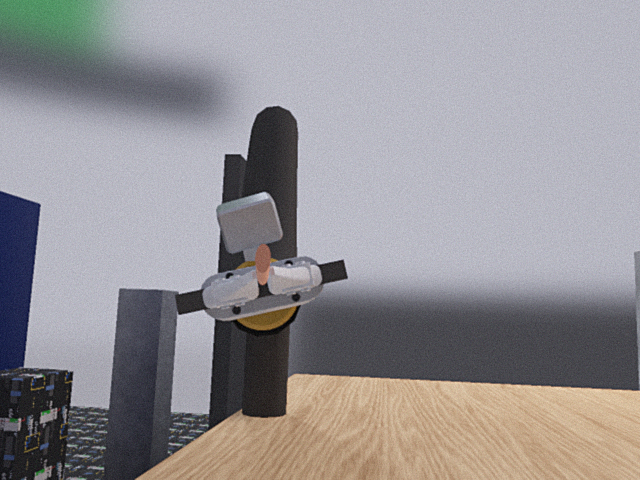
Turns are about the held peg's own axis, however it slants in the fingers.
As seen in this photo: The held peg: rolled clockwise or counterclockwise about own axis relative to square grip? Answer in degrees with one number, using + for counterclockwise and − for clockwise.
-14
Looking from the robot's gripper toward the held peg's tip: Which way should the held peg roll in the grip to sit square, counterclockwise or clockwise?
Clockwise
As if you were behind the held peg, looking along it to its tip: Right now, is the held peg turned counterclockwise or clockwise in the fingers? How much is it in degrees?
Counterclockwise, 14°
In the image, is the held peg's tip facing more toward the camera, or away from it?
Toward
